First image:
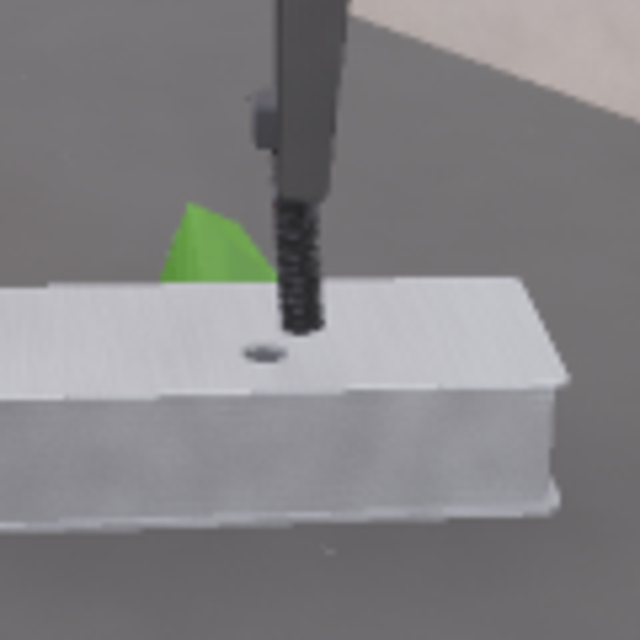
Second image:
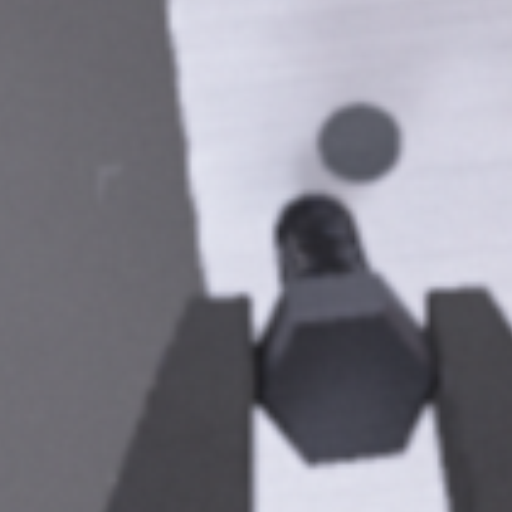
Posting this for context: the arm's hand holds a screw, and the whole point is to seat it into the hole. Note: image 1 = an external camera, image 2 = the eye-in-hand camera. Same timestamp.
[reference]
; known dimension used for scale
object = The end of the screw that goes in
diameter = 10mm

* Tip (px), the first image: (302, 327)
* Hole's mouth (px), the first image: (264, 352)
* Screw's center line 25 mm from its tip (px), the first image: (295, 216)
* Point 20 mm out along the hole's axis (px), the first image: (265, 265)
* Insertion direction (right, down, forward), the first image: [-0.04, 0.92, 0.40]
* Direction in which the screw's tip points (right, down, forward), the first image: [0.04, 0.93, 0.38]
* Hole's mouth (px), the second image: (359, 144)
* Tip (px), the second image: (315, 231)
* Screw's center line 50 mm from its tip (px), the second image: (346, 381)
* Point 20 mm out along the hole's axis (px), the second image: (369, 200)
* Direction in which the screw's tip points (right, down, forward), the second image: [-0.07, -0.14, 0.99]
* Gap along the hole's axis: 8.2 mm
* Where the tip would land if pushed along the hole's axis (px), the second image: (312, 207)
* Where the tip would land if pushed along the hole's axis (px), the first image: (301, 363)
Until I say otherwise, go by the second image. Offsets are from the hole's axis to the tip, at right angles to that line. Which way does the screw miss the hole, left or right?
left
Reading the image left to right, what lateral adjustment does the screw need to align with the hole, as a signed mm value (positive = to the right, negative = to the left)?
+6.5 mm
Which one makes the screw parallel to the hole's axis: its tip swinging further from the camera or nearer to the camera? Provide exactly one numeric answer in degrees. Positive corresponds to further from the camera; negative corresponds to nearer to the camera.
-4
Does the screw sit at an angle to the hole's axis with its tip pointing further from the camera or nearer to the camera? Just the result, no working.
Further
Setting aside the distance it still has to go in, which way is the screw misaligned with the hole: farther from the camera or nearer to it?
Farther
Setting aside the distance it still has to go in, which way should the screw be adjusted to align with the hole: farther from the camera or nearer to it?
Nearer
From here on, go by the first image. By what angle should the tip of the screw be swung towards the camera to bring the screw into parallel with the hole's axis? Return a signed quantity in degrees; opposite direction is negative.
-1
